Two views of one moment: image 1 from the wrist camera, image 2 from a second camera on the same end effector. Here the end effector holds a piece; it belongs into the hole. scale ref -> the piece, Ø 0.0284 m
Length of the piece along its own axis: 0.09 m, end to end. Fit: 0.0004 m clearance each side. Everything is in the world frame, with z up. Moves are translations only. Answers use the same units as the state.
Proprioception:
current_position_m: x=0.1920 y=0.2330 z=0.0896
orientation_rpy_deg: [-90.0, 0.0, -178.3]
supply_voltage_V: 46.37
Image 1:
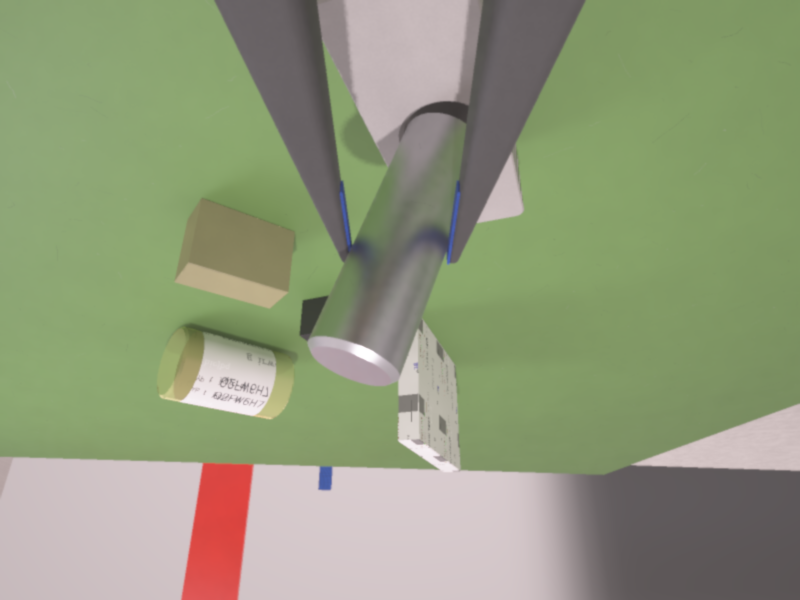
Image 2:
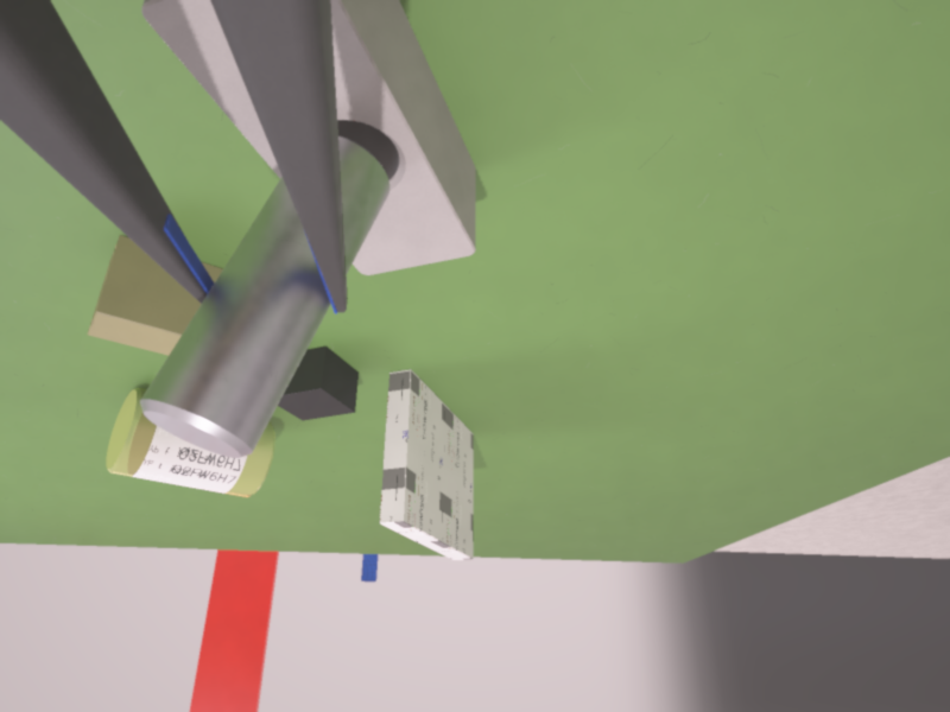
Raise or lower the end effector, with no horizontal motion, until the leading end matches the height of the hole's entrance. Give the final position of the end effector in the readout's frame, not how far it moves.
x=0.1920 y=0.2330 z=0.0854
